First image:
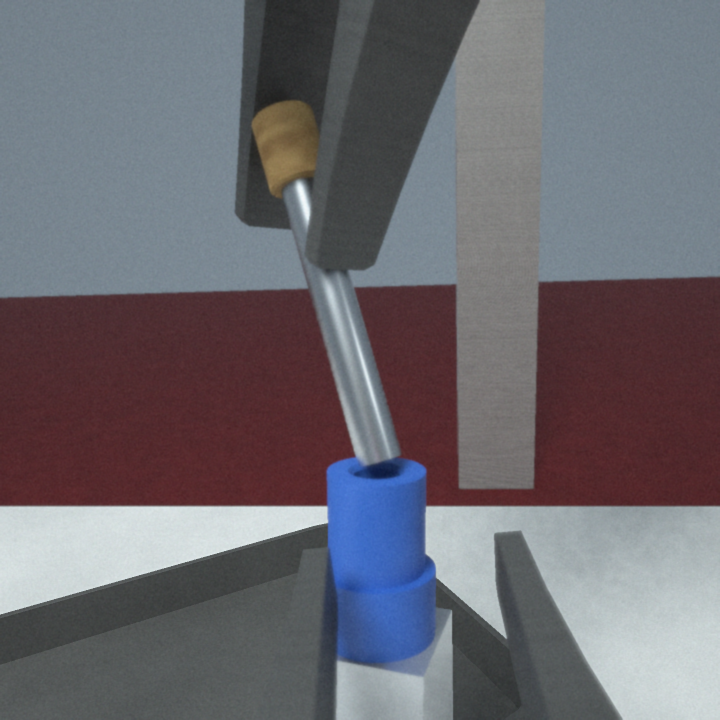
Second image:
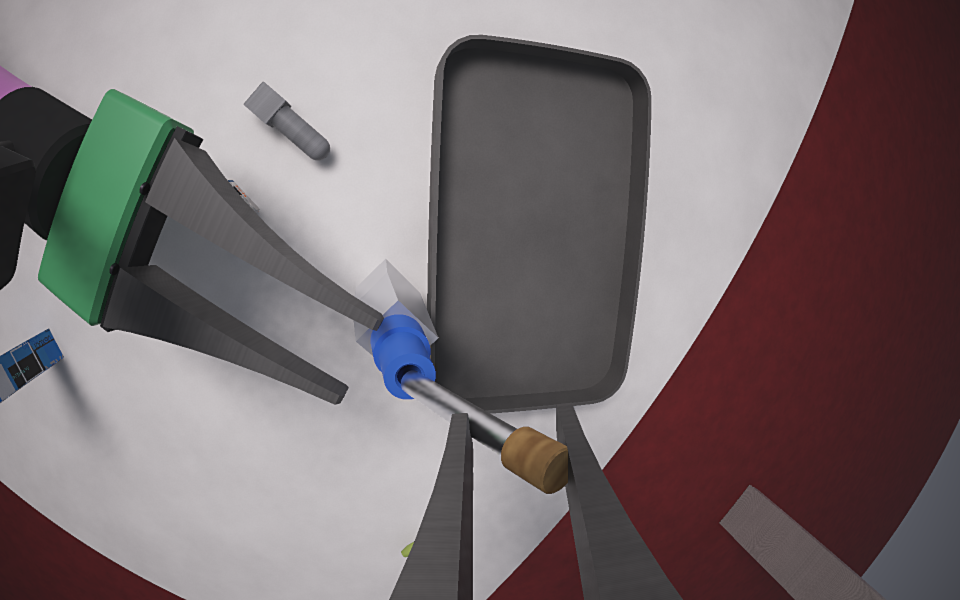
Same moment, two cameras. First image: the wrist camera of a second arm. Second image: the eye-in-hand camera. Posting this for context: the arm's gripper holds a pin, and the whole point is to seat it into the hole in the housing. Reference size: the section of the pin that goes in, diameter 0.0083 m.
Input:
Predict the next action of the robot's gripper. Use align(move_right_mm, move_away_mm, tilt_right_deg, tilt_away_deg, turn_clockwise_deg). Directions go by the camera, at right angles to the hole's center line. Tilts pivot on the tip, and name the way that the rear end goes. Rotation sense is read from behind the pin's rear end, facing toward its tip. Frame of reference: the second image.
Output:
align(0.0, -1.0, -21, 2, 0)
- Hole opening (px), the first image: (376, 470)
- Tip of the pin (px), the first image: (380, 460)
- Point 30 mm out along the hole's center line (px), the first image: (376, 307)
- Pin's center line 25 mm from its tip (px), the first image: (343, 331)
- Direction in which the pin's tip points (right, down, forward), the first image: [0.28, 0.96, -0.09]
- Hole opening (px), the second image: (409, 377)
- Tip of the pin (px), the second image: (411, 381)
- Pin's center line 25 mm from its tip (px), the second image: (452, 407)
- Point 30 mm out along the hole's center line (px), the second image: (427, 426)
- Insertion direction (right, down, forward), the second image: [-0.30, -0.33, 0.90]
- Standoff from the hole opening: 1.7 mm
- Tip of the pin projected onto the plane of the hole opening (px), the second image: (410, 379)
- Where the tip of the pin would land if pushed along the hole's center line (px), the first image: (380, 469)
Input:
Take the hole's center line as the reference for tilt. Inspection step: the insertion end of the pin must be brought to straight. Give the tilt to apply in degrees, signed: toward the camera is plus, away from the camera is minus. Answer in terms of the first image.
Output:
-14°
